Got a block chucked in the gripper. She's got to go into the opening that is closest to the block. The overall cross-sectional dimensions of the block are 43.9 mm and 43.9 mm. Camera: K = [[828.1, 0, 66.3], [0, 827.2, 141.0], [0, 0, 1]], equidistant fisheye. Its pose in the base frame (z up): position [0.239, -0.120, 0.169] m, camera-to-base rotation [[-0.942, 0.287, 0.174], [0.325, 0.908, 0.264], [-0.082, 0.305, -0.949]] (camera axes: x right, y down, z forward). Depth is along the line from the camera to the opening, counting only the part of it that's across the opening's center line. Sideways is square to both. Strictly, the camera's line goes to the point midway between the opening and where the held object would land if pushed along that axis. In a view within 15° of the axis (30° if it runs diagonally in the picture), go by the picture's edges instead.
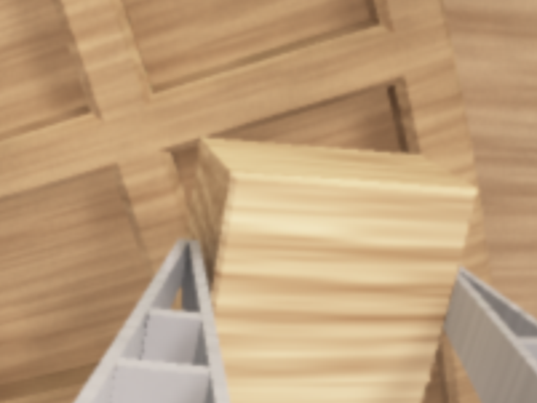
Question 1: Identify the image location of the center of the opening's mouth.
[312, 226]

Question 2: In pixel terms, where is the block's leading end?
[295, 258]

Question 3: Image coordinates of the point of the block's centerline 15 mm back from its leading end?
[322, 291]

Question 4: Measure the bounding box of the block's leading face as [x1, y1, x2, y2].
[171, 141, 415, 356]

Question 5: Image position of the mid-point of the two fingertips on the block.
[321, 275]

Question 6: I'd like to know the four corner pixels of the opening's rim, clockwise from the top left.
[171, 155], [397, 87], [435, 288], [231, 350]

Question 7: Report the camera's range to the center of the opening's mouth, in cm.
17.5 cm

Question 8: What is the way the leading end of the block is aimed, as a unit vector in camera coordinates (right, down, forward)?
[-0.06, -0.25, 0.97]

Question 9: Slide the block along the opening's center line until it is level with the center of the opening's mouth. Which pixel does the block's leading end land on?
[281, 222]

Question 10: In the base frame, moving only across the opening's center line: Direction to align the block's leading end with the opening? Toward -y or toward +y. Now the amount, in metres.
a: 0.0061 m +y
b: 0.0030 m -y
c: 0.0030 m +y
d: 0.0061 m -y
c

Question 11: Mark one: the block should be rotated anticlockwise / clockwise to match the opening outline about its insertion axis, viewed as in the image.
anticlockwise

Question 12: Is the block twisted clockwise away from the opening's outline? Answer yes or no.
Yes

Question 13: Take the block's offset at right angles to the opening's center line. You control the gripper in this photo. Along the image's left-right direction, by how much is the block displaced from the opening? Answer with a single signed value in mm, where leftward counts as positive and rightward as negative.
+5.7 mm

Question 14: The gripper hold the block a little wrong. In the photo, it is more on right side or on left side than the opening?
Left side

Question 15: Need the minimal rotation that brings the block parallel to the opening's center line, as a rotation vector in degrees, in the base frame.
[-1, 9, 0]

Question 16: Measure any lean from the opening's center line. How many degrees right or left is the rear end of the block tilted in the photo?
9° right.

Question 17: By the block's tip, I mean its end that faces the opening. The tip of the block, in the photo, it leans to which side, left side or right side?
left

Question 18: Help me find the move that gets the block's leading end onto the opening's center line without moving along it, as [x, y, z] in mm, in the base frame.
[-6.2, 3.0, 0.0]

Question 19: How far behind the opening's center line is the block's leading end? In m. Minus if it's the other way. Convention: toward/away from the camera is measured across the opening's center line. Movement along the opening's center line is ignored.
-0.0039

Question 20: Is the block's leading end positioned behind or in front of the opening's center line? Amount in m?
0.0039 m in front

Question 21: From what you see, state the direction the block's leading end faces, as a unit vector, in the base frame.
[0.16, 0.01, -0.99]

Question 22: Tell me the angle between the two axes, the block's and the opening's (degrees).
9
